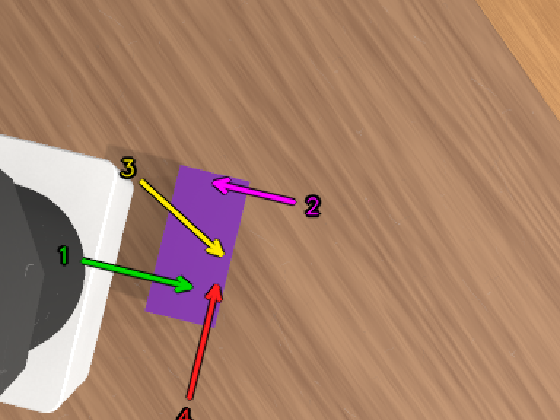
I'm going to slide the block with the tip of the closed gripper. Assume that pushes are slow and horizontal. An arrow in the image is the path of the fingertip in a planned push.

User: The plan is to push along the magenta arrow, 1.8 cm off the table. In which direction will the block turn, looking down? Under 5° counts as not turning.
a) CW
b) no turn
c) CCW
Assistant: c
